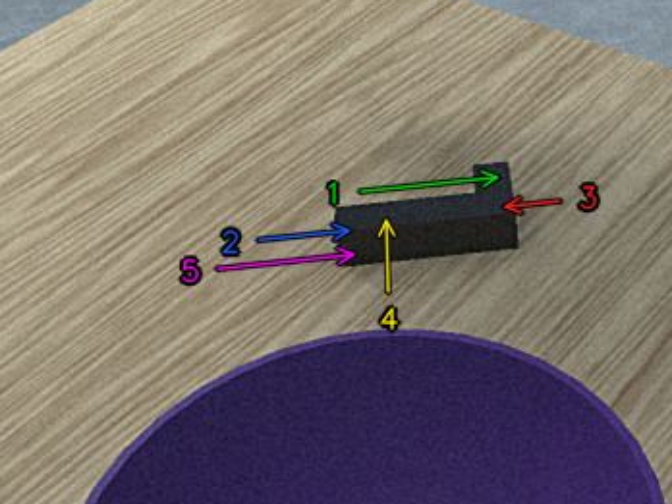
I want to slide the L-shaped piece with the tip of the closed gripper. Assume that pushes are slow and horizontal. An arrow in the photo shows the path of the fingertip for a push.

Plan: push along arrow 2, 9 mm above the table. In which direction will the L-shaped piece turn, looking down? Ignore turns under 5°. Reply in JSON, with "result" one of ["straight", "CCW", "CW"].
{"result": "straight"}
